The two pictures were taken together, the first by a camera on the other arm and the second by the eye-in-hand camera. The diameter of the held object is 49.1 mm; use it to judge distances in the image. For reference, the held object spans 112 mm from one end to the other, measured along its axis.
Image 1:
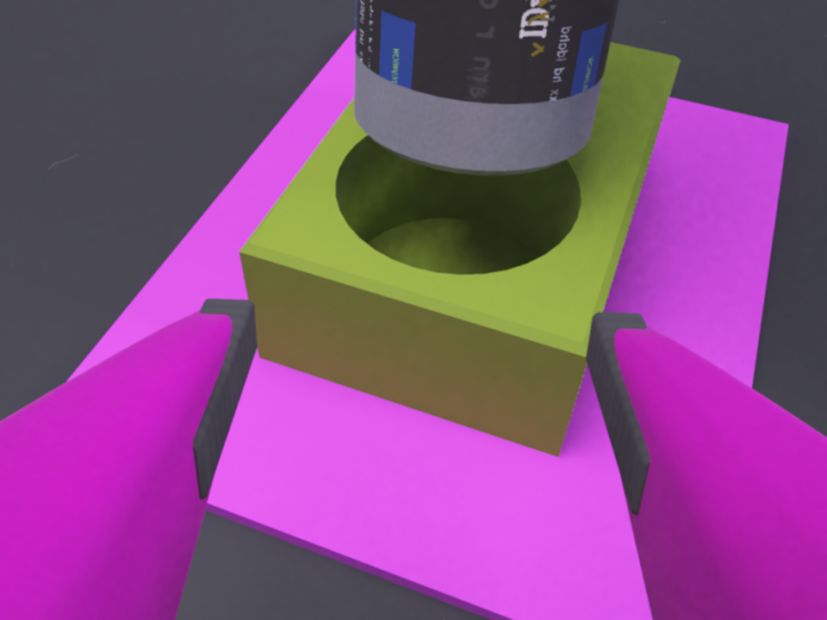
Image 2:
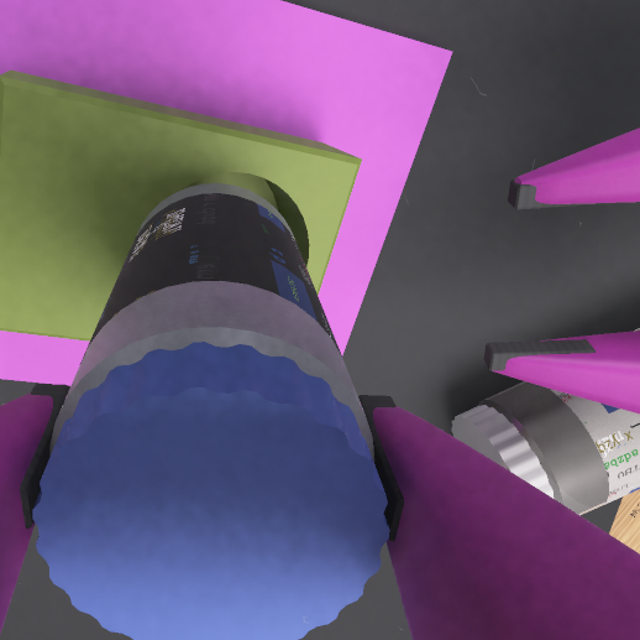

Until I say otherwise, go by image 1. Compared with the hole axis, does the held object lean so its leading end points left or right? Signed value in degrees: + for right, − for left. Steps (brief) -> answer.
Leading end at [471, 123]
20 mm back along its center line: [482, 27]
If it were straight, that would be at [479, 36]
The difference has a component of 2.1 px right
At about 5.22 px/mm, that's 2.1 / 5.22 = 0.4 mm
Its tail end leans asin(0.4 / 20) = 1° that way, so its leading end points left
=> -1

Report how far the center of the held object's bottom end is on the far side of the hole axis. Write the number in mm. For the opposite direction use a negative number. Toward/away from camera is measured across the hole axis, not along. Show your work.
Image 1: leading end at [471, 123], hole at [458, 185]
Image 2: leading end at [214, 268], hole at [229, 259]
Let g be the gap along the axis, d the offset away from image 1's camera, and s the offset to the right in image 1
s ≈ 1.7 mm
In image 1 it looks 13.1 mm out along the axis: 0.76 g + 0.65 d = 13.1
In image 2 it looks -5.0 mm across the axis (right is positive): -0.85 d + 0.53 s = -5.0
Solving: g = 11.3 mm, d = 6.9 mm
=> 6.9

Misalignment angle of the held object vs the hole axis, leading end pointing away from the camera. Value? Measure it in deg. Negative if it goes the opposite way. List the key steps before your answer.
Leading end at [471, 123]
20 mm back along its center line: [482, 27]
If it were straight, that would be at [479, 36]
The difference has a component of 11.2 px farther from the camera
At about 2.77 px/mm, that's 11.2 / 2.77 = 4.0 mm
Its tail end leans asin(4.0 / 20) = 12° that way, so its leading end points closer to the camera
=> -12

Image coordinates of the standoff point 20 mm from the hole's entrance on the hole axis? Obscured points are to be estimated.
[464, 106]

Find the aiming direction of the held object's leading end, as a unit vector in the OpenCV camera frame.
[-0.06, 0.79, 0.61]

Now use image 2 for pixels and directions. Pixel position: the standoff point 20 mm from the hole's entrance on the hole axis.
[244, 281]

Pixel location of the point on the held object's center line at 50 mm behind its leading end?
[213, 340]

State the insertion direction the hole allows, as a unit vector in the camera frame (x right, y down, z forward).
[-0.19, -0.50, 0.84]

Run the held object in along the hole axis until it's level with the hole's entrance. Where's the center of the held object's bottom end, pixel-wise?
[207, 256]

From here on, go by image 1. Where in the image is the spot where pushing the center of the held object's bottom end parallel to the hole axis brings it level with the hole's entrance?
[467, 165]

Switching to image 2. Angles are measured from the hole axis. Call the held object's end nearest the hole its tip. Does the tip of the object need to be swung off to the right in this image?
No.

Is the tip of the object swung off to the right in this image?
Yes.
